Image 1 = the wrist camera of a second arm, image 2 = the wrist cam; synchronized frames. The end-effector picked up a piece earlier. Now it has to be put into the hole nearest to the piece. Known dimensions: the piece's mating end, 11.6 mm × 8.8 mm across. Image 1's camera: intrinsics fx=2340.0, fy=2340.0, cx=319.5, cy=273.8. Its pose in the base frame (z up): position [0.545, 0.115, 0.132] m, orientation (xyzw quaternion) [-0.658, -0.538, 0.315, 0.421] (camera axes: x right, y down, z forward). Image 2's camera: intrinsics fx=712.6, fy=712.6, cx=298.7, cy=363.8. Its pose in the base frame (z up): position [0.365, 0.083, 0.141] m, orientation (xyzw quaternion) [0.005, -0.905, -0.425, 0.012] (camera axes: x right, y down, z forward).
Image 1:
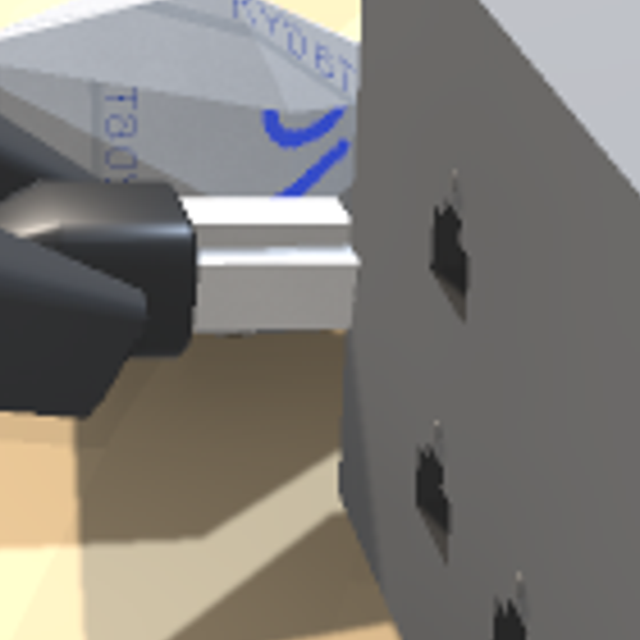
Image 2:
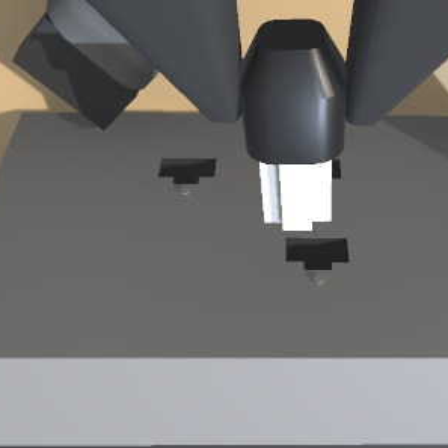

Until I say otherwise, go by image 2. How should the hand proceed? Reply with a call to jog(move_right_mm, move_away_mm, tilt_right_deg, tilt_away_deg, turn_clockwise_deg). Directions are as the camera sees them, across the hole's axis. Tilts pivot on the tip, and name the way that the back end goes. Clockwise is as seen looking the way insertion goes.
jog(3.8, 2.9, 3, 5, -1)
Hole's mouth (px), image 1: [449, 264]
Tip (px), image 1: [338, 265]
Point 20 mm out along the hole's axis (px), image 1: [239, 278]
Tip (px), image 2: [297, 209]
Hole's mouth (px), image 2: [317, 249]
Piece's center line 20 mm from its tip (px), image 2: [294, 112]
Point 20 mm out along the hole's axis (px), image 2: [321, 160]
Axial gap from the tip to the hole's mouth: 1.2 cm
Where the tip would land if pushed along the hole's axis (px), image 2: [296, 259]
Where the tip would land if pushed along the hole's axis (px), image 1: [463, 256]
